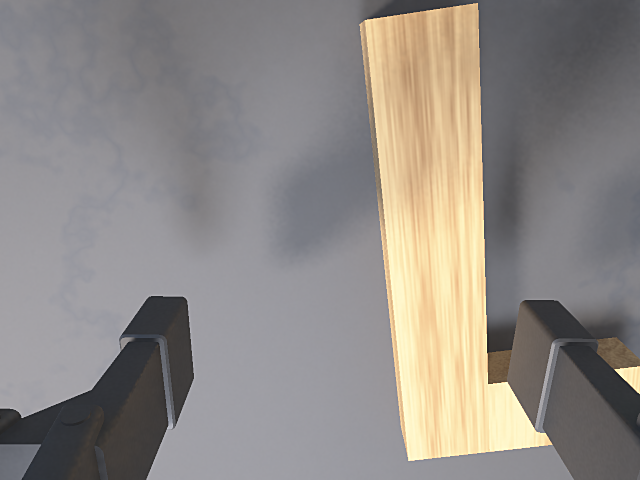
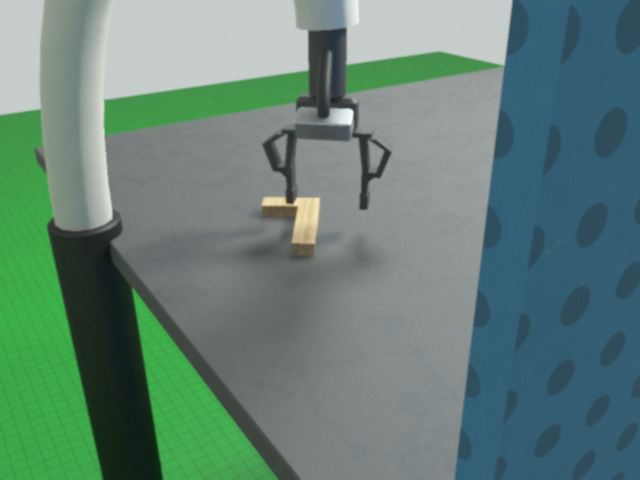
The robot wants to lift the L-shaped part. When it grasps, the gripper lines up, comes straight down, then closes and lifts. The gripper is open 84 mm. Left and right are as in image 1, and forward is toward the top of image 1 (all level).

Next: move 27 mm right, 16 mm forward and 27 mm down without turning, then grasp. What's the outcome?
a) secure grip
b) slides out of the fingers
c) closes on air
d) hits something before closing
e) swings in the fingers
a

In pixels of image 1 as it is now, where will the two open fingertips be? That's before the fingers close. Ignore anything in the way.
[297, 243] and [575, 246]
